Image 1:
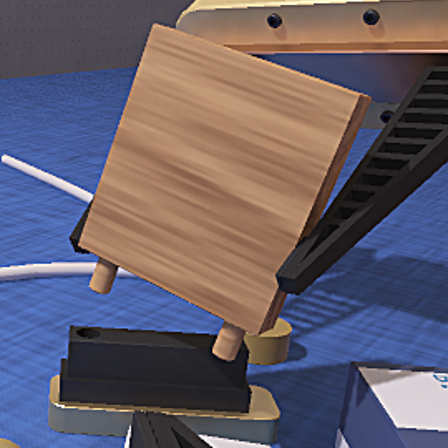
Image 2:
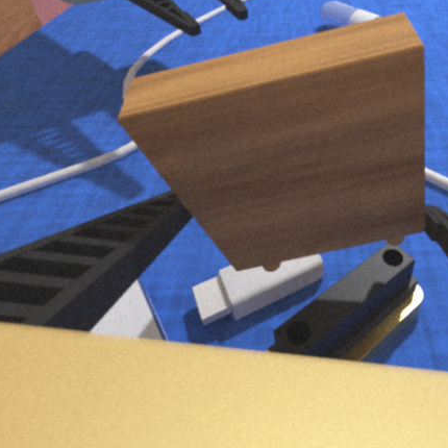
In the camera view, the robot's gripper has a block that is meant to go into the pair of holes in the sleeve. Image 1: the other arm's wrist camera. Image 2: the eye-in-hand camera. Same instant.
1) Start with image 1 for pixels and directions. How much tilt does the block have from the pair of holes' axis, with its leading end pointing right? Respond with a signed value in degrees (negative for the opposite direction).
-14
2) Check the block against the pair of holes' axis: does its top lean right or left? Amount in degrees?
right, 14 degrees
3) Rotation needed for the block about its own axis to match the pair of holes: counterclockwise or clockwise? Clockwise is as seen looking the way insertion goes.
counterclockwise
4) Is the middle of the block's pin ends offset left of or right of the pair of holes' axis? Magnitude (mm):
left, 0.3 mm
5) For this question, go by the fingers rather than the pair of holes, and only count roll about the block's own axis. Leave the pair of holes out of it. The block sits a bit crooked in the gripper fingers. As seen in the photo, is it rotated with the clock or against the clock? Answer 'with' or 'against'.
against
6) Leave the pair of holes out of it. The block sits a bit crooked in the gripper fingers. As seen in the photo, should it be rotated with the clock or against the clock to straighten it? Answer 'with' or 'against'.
with
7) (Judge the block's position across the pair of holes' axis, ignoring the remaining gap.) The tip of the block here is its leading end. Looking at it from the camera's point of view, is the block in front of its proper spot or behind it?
front
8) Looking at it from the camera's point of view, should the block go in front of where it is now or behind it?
behind
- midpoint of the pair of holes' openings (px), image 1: (157, 337)
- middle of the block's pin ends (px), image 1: (158, 321)
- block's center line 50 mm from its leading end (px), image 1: (218, 164)
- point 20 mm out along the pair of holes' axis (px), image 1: (164, 277)
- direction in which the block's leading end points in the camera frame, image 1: [-0.30, 0.90, 0.31]
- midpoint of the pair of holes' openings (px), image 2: (349, 292)
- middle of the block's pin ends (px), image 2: (332, 250)
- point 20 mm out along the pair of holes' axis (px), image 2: (352, 256)
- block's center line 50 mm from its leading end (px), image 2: (300, 158)
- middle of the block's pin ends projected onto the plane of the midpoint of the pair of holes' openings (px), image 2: (332, 267)
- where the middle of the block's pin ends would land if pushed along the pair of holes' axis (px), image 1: (155, 351)
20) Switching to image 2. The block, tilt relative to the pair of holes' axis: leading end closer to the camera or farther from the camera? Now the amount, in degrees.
farther, 10 degrees
